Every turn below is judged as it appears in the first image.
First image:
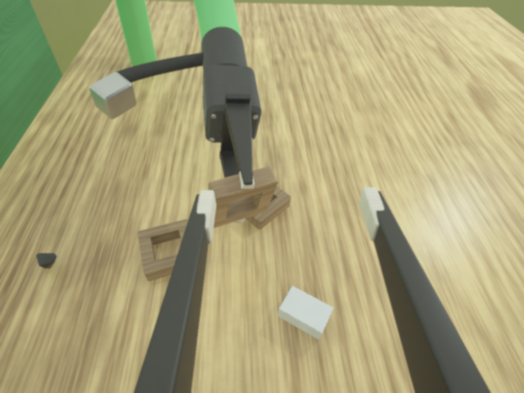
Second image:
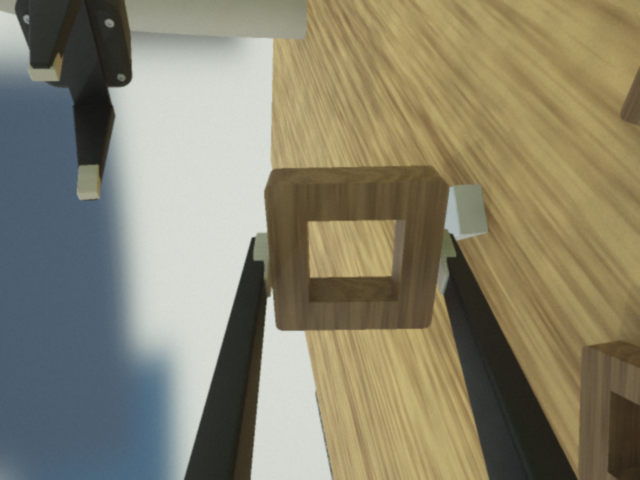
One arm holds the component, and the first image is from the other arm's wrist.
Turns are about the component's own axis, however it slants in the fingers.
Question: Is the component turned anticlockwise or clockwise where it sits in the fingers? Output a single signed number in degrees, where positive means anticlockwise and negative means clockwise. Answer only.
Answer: 0
